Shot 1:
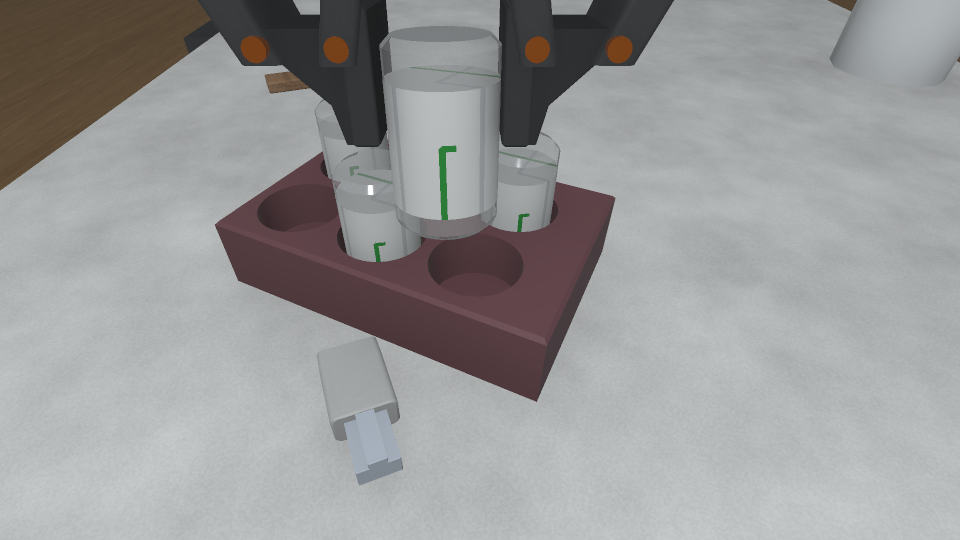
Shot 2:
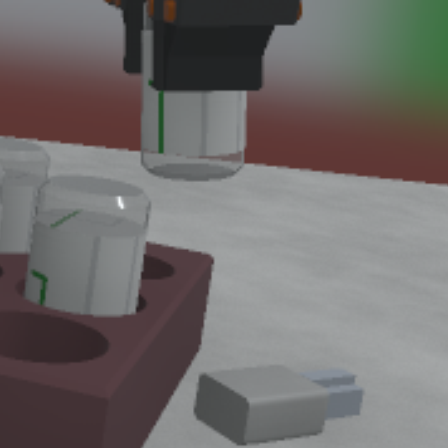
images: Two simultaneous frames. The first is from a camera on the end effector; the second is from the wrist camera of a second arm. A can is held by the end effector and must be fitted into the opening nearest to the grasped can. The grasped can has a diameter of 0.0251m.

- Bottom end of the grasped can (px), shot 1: (446, 218)
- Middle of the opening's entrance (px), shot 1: (475, 262)
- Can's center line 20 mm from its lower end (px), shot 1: (444, 141)
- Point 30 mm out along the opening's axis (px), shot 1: (477, 178)
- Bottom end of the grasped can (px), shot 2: (192, 171)
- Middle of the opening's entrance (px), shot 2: (117, 262)
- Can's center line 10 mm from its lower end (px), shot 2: (193, 131)
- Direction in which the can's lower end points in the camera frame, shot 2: [-0.01, 0.98, 0.19]
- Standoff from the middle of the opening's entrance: 26 mm
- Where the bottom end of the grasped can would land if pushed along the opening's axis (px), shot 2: (176, 275)
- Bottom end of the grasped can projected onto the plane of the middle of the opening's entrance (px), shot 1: (448, 293)

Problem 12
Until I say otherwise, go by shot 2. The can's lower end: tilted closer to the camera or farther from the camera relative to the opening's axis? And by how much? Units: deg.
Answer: 2.8° farther

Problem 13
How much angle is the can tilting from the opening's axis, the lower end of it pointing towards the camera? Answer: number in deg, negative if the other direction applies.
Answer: -2.8

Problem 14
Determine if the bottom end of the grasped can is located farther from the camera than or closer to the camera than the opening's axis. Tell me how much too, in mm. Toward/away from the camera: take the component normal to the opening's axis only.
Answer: 4 mm closer

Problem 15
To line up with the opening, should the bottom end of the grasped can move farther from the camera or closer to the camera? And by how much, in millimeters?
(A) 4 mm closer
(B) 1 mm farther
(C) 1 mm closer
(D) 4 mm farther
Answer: D

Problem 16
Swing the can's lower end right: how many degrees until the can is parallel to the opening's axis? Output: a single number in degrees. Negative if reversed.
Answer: -7.2

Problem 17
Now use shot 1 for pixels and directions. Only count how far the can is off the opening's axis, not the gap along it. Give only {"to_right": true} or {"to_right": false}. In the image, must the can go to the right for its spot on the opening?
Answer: {"to_right": true}
